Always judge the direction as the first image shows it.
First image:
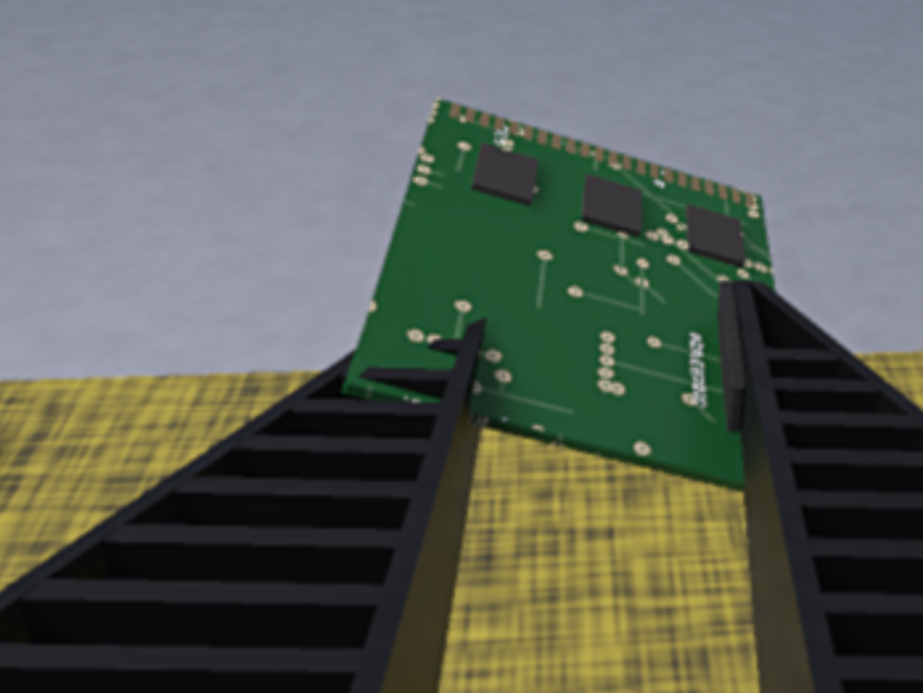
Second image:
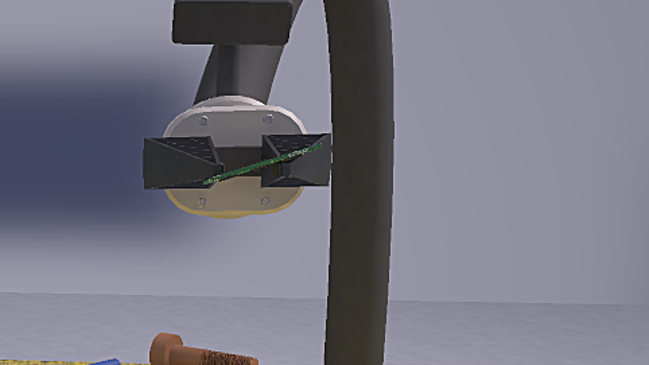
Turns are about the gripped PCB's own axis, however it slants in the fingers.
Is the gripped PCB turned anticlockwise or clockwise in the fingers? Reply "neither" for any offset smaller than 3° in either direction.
Clockwise
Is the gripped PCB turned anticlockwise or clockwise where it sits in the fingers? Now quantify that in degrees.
Clockwise, 17°
